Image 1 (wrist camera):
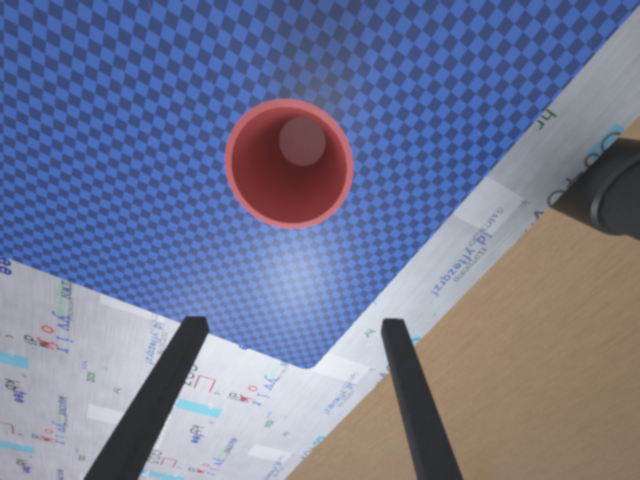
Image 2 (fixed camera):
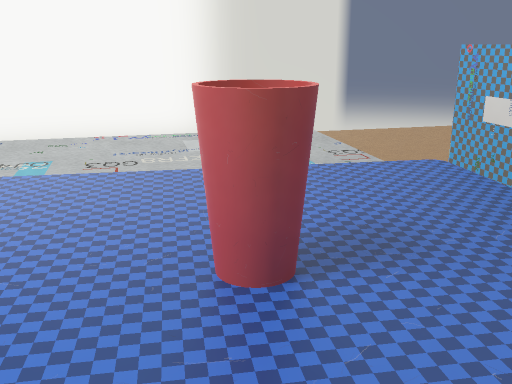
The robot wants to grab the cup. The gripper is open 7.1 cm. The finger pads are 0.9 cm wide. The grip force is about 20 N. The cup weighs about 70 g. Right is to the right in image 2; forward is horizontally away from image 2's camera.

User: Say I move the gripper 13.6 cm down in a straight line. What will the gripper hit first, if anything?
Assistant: Nothing
